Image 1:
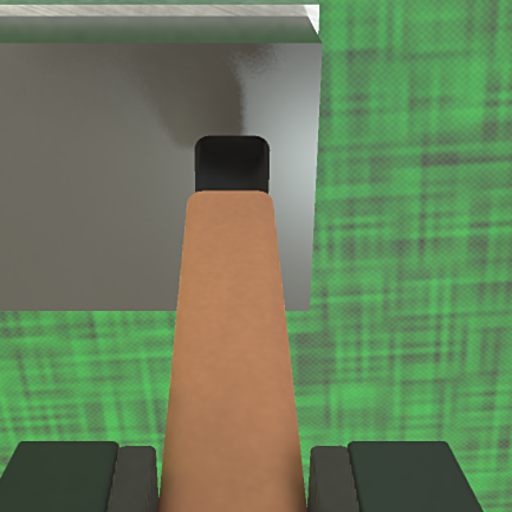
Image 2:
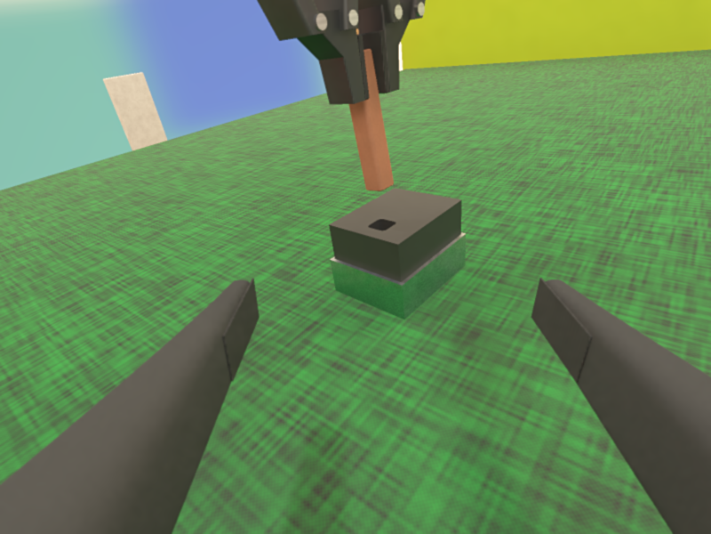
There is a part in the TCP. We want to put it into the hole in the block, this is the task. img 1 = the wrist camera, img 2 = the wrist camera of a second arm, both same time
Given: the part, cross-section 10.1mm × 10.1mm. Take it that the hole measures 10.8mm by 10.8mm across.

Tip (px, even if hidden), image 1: (230, 225)
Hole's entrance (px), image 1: (232, 170)
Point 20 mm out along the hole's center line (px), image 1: (231, 237)
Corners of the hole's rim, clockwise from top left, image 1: (193, 135), (270, 135), (268, 204), (195, 204)
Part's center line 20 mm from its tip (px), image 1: (231, 344)
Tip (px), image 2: (380, 187)
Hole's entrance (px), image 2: (382, 224)
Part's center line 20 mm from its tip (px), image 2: (371, 142)
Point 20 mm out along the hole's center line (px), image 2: (378, 184)
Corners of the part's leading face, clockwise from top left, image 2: (366, 190), (378, 183), (394, 184), (381, 191)
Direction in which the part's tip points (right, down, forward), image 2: [0.21, 0.87, 0.46]
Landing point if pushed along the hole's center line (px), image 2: (383, 224)
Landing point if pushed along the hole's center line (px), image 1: (230, 165)
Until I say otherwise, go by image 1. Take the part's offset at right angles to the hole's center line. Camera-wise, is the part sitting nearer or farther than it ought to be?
nearer
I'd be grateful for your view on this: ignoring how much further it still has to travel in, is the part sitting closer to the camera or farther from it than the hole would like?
closer
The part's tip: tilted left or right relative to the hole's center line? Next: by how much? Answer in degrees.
0°
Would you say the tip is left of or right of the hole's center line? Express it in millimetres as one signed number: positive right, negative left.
-0.2
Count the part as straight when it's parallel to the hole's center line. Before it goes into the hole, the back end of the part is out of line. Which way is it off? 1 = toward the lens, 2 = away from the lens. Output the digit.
2
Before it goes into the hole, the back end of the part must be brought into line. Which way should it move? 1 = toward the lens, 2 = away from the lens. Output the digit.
1
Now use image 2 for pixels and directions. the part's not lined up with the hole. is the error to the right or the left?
to the right
